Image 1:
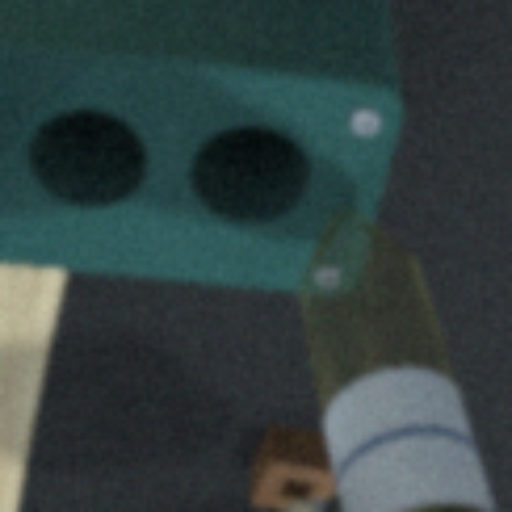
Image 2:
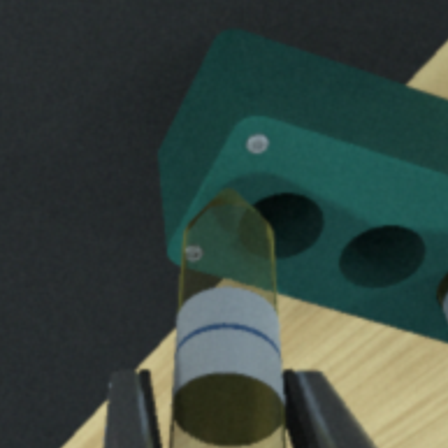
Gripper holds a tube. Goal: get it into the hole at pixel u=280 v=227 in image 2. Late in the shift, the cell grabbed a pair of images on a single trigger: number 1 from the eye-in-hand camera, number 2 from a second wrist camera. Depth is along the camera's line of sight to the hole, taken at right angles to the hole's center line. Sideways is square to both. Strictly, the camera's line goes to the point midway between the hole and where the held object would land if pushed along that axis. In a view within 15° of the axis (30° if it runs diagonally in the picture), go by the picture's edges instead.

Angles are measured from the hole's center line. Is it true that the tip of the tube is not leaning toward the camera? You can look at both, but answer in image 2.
Yes

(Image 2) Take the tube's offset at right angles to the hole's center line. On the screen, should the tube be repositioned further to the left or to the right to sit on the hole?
It should be repositioned further to the right.

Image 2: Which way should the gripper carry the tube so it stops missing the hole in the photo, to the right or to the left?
It should carry it to the right.

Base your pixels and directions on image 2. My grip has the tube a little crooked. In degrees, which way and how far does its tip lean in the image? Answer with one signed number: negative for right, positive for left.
-6°

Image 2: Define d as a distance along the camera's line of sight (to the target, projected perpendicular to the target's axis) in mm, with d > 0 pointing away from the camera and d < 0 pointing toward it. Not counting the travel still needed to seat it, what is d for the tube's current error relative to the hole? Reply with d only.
-13
